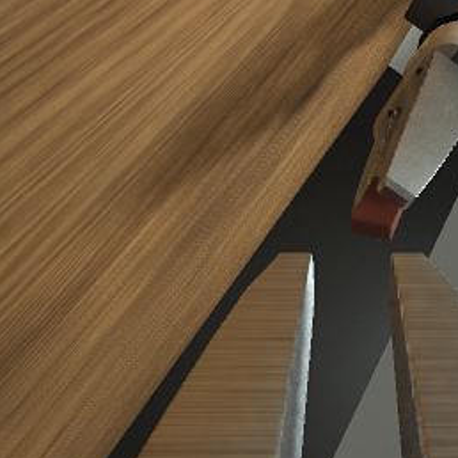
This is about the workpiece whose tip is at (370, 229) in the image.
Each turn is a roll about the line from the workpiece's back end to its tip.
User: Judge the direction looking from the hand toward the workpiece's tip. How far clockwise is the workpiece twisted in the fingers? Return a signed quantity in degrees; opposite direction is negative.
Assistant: 28
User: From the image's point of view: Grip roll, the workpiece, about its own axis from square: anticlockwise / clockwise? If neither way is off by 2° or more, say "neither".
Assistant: anticlockwise
